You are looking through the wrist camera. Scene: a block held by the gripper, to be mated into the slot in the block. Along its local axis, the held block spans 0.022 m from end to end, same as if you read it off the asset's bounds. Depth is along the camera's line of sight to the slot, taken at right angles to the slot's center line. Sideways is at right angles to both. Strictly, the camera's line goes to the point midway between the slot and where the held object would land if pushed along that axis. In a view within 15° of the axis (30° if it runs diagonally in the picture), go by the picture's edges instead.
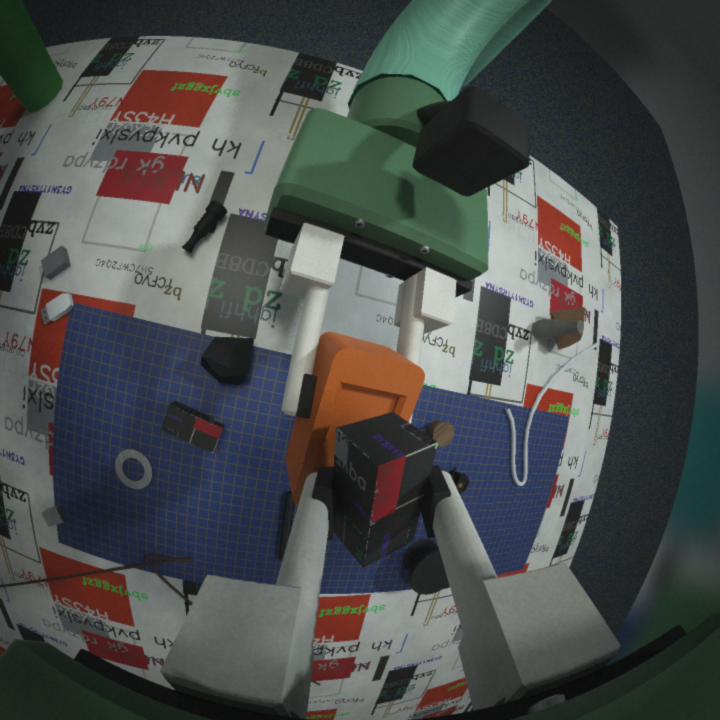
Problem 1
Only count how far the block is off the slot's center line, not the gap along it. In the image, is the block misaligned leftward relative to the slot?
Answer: Yes

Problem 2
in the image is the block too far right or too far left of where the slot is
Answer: too far left

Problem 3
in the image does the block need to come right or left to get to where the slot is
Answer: right

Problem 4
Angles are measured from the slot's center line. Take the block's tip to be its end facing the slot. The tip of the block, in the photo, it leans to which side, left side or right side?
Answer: left

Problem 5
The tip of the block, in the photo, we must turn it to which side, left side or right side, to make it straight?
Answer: right

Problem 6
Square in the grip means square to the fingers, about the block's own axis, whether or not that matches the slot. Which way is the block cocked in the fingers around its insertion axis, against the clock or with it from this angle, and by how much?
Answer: With the clock, 5°

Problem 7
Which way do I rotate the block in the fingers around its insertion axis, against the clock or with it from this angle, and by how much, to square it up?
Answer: Against the clock, 5°

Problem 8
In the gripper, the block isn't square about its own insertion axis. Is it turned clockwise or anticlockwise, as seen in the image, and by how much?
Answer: clockwise, 5°

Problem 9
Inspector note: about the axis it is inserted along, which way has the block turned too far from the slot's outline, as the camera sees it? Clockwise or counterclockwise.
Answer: counterclockwise

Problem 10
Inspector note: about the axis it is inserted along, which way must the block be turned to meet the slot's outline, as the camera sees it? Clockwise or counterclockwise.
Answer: clockwise

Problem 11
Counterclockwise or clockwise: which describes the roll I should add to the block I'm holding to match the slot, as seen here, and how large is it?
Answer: Clockwise, 16°.

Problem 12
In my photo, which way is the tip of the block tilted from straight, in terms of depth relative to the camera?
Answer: Toward the camera
